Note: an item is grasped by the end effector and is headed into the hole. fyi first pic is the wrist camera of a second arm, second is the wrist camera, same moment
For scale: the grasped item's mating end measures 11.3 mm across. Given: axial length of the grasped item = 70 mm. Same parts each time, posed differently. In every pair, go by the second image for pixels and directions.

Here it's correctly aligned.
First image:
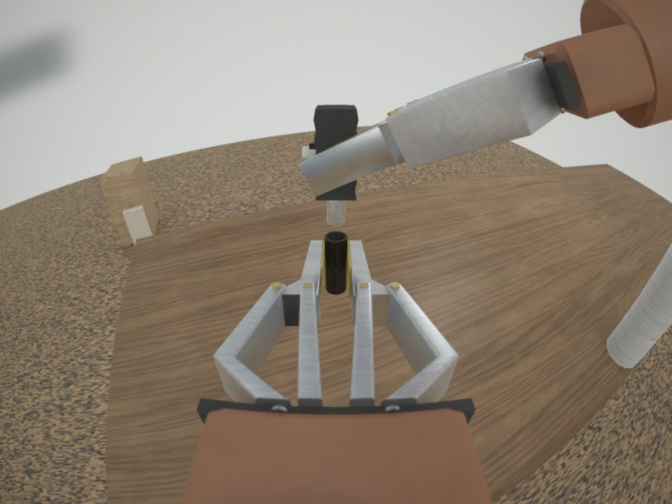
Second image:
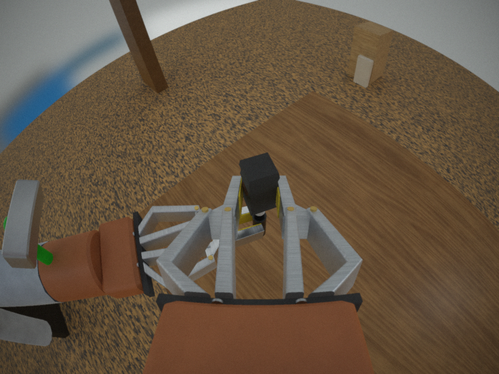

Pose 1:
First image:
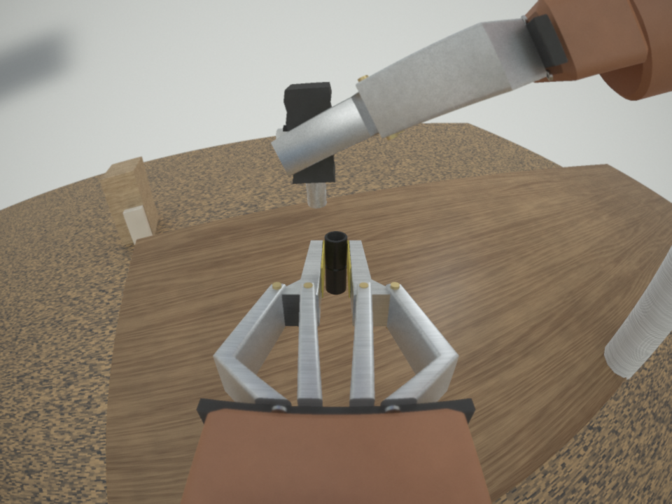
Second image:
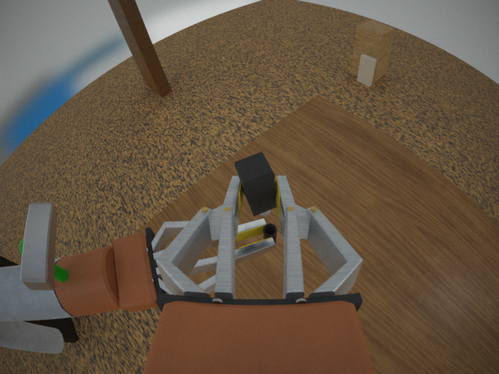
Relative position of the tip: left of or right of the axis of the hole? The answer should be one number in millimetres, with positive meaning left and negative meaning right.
5.5

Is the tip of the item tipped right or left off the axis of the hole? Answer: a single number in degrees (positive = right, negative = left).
6

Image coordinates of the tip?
(264, 211)
